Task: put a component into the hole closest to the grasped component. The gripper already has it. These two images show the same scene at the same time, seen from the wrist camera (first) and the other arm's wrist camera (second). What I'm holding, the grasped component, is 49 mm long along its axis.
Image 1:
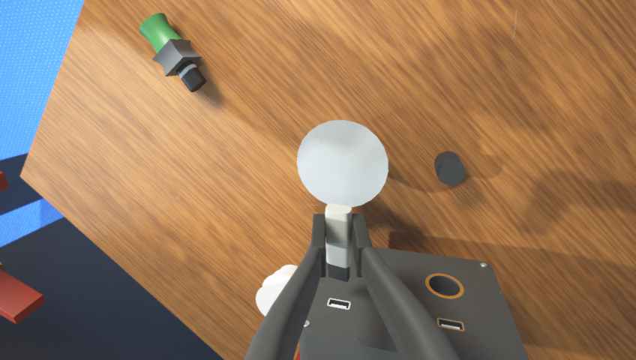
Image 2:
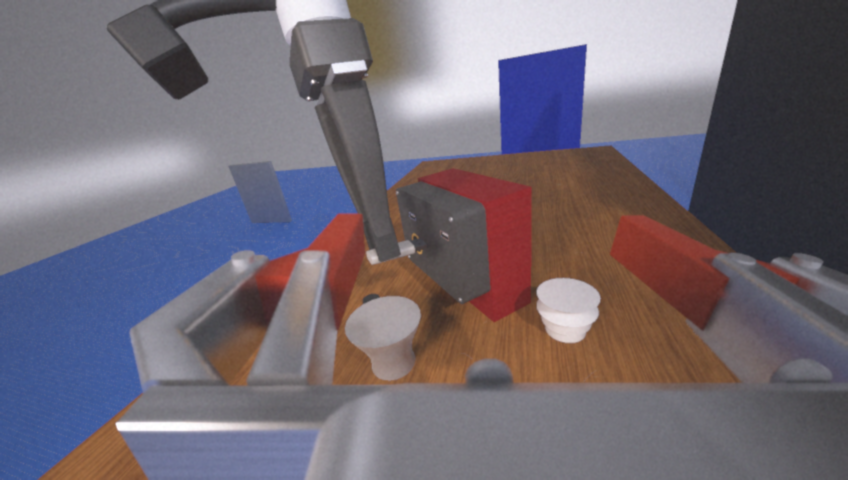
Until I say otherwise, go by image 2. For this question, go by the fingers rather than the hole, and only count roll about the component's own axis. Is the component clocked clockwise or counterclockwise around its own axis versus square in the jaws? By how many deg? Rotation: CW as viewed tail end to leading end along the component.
22° clockwise
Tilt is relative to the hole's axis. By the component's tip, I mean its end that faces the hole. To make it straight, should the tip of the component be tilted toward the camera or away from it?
The tip should be tilted 2° toward the camera.
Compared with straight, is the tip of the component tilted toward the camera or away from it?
The tip is tilted 2° away from the camera.
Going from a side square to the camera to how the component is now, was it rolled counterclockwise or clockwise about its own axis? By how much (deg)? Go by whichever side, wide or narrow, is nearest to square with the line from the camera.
Can't tell exactly from this view: somewhere between 39° clockwise and 5° clockwise. A closer look or another angle would help.
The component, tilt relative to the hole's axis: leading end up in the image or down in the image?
down
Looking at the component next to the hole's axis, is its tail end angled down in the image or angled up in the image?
up
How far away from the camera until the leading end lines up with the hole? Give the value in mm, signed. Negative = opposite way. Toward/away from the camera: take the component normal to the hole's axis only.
0.0
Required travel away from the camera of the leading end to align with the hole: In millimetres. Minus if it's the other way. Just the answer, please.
0.0
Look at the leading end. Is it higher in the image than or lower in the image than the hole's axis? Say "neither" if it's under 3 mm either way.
neither
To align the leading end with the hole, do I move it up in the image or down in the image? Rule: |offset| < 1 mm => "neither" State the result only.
neither
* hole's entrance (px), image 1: (338, 303)
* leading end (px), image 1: (339, 277)
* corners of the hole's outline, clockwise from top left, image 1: (330, 299), (349, 302), (348, 308), (328, 304)
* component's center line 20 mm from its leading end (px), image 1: (338, 251)
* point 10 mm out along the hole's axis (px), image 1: (338, 291)
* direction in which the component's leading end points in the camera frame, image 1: [0.04, 0.89, 0.46]
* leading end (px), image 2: (424, 243)
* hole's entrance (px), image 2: (444, 235)
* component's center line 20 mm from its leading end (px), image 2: (402, 248)
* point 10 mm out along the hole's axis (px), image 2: (434, 239)
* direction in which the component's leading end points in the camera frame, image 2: [0.89, -0.23, 0.40]
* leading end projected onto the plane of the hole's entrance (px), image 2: (444, 235)
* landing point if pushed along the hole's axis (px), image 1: (338, 303)
